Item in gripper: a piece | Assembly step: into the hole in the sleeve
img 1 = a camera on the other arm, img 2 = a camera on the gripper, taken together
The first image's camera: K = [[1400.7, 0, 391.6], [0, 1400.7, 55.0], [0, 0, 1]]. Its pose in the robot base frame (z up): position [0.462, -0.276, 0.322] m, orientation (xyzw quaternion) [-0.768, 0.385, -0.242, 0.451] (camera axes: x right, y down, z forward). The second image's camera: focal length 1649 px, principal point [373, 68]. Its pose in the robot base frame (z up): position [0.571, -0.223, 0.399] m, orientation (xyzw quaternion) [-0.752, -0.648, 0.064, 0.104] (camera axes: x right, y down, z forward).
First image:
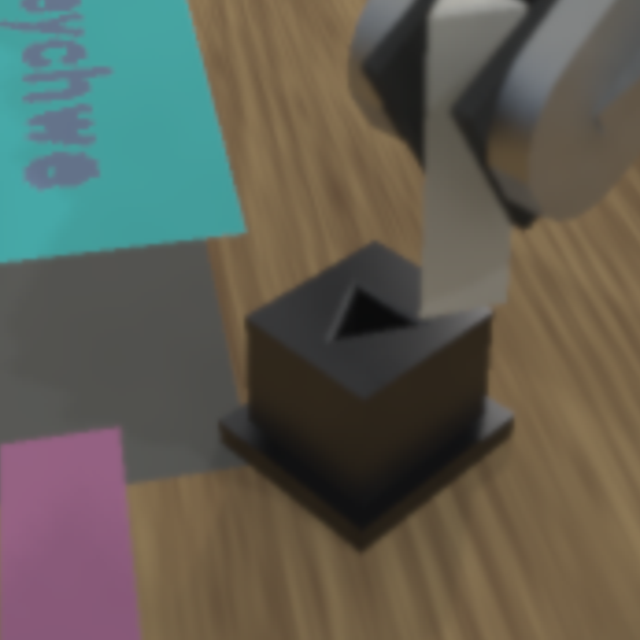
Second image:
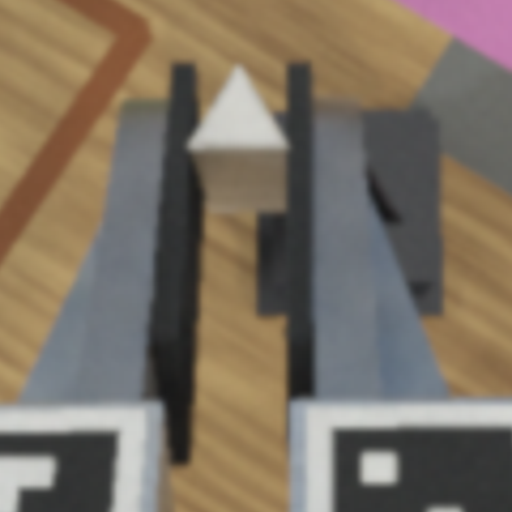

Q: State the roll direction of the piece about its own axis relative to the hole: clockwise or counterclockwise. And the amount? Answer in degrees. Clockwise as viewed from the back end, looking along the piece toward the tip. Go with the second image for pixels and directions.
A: 0°

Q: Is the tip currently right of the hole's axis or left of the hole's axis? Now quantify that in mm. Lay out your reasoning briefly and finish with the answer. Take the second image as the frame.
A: Tip at [251, 189], hole at [352, 195]
Gap along the axis ≈ 7.0 mm
Pushed straight in, it lands at [253, 201]
Its miss has a component of 99.4 px left
Scale that way ≈ 10.19 px/mm
Offset = 99.4 / 10.19 = 9.8 mm
=> 9.8 mm left

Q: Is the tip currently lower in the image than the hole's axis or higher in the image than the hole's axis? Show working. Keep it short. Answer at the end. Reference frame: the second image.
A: Tip at [251, 189], hole at [352, 195]
Gap along the axis ≈ 7.0 mm
Pushed straight in, it lands at [253, 201]
Its miss has a component of 7.0 px down in the image
Scale that way ≈ 10.07 px/mm
Offset = 7.0 / 10.07 = 0.7 mm
=> Lower
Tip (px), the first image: [455, 298]
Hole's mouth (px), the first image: [369, 313]
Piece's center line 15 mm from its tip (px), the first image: [461, 152]
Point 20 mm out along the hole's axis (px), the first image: [373, 129]
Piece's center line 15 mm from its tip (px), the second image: [245, 156]
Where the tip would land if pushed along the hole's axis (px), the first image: [452, 360]

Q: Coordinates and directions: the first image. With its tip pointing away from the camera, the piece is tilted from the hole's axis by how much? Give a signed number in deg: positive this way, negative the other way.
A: 1
